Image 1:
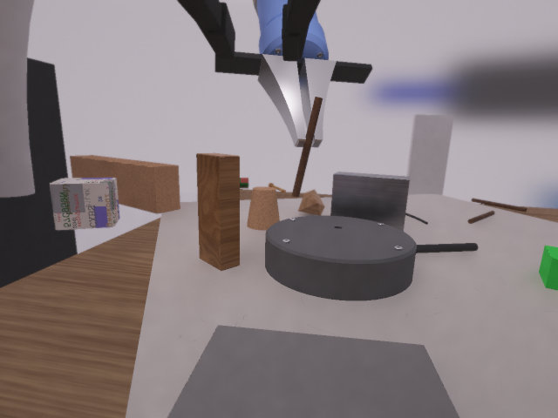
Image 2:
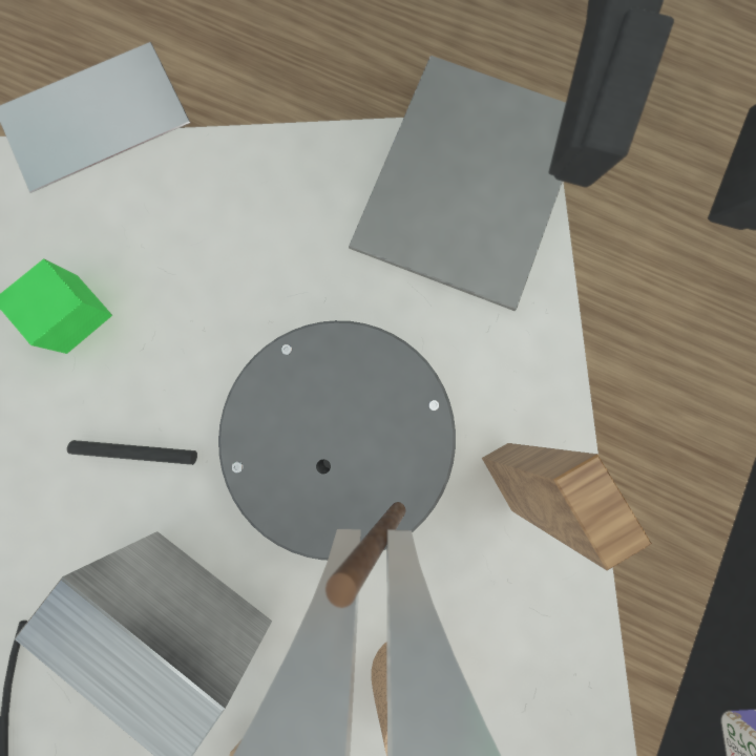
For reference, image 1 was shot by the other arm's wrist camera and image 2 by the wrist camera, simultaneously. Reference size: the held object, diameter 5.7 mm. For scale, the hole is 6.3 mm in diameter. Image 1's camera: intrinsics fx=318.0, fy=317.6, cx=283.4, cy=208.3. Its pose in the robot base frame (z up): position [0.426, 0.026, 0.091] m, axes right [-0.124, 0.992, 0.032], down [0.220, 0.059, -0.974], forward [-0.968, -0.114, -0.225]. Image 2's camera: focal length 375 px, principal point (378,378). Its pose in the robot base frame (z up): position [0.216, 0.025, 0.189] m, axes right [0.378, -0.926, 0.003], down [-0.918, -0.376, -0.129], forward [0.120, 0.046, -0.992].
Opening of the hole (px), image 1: (338,227)
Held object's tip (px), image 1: (295,196)
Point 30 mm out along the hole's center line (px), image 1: (341,188)
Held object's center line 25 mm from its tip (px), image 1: (303,163)
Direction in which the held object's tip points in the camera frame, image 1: [-0.22, 0.96, 0.19]
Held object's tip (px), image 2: (398,510)
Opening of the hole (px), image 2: (323,466)
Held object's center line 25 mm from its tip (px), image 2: (386,526)
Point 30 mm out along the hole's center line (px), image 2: (311,475)
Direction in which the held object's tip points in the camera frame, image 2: [0.19, 0.14, 0.97]
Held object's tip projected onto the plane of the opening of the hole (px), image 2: (395,498)
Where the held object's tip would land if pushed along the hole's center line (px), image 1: (294,224)

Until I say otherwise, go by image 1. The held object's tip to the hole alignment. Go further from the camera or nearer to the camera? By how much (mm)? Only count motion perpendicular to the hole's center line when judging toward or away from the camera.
1.1 mm nearer

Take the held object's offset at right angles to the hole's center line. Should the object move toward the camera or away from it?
toward

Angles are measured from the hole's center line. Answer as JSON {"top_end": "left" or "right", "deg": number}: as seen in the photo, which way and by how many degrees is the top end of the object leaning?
{"top_end": "right", "deg": 11}

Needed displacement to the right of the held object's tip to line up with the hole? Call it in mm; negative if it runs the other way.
33.4

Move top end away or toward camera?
toward

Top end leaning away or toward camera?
away

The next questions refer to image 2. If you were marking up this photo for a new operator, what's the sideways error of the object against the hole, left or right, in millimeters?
Right, 30.7 mm

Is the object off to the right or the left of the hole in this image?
The right
